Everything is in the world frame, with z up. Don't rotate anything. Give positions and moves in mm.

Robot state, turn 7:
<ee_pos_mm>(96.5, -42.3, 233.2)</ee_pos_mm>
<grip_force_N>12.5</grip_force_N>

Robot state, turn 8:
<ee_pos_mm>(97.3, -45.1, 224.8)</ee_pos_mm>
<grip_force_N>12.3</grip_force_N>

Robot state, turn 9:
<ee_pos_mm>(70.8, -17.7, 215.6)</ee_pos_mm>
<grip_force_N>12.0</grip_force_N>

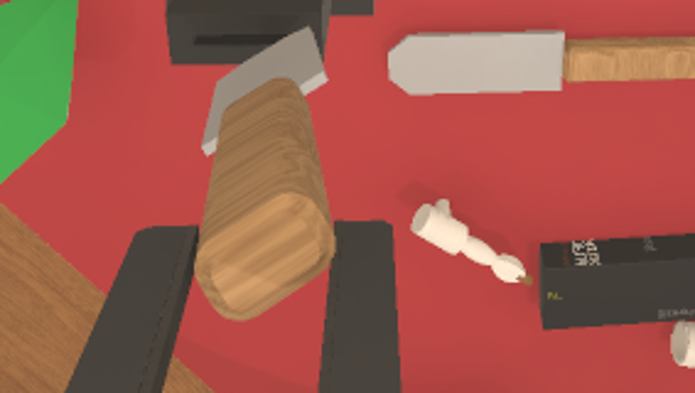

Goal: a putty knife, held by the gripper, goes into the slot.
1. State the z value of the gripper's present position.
215.6
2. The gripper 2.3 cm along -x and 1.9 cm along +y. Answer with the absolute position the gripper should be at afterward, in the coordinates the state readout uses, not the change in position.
(47.8, 1.3, 215.6)
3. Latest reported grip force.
12.0 N
